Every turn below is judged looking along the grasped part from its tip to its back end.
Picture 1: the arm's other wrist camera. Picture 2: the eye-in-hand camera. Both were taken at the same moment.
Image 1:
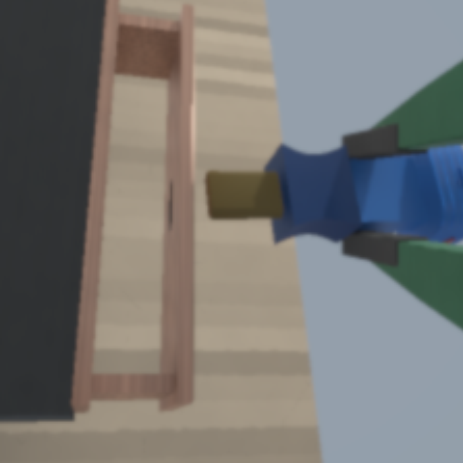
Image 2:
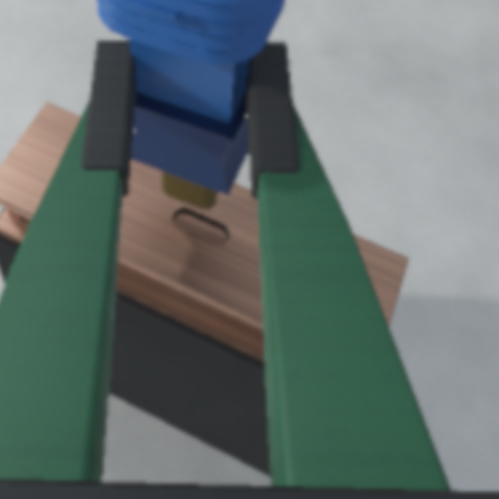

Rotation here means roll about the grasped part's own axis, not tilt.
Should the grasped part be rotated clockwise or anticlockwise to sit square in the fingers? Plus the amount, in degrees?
Clockwise, 23°
